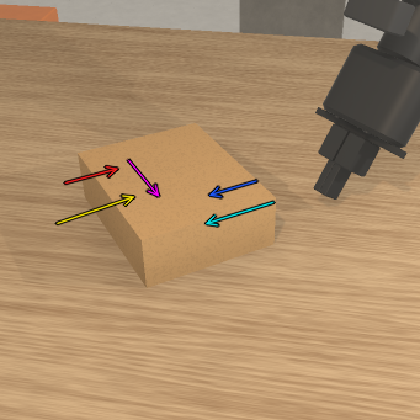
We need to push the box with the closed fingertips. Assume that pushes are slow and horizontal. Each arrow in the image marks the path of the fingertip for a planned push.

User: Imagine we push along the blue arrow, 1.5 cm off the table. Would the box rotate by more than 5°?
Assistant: No.
